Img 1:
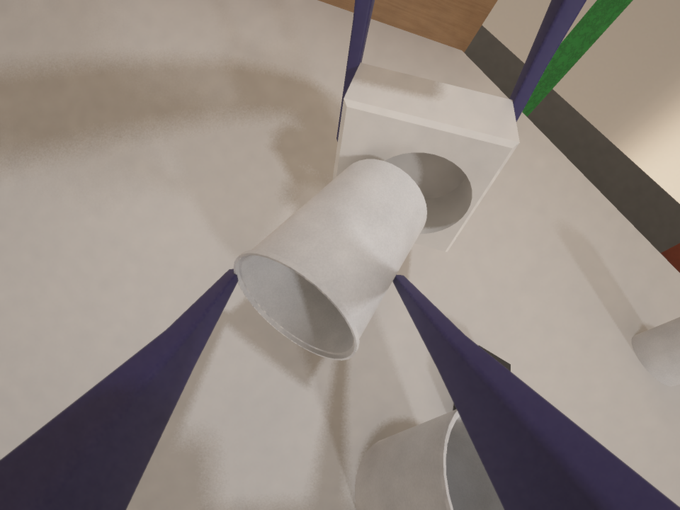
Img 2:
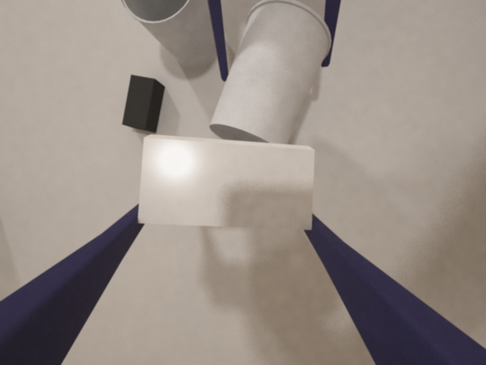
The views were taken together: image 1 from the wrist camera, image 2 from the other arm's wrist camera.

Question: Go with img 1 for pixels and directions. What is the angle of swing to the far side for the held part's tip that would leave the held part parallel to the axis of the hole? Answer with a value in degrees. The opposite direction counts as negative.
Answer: -4
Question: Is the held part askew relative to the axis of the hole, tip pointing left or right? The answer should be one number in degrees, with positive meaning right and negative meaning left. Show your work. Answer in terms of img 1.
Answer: Tip at (380, 204)
50 mm back along its center line: (332, 261)
If it were straight, that would be at (363, 276)
The difference has a component of 32.8 px left
At about 2.11 px/mm, that's 32.8 / 2.11 = 15.5 mm
Its tail end leans asin(15.5 / 50) = 18° that way, so its tip points right
Answer: 18
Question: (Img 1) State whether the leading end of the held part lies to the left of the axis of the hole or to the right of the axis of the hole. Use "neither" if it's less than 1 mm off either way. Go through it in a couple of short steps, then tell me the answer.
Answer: Tip at (380, 204), hole at (415, 198)
Gap along the axis ≈ 9.7 mm
Pushed straight in, it lands at (382, 192)
Its miss has a component of 33.2 px left
Scale that way ≈ 1.76 px/mm
Offset = 33.2 / 1.76 = 18.9 mm
Answer: Left
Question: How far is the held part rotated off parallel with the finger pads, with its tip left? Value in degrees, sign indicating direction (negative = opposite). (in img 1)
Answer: -33
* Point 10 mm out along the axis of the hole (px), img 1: (414, 210)
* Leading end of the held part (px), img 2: (245, 142)
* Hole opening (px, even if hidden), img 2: (218, 153)
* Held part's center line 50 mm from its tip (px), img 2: (271, 77)
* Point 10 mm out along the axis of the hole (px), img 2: (218, 139)
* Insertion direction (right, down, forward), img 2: [-0.05, 1.00, -0.05]
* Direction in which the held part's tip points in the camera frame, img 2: [-0.37, 0.93, -0.06]
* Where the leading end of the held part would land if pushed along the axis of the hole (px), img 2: (244, 155)
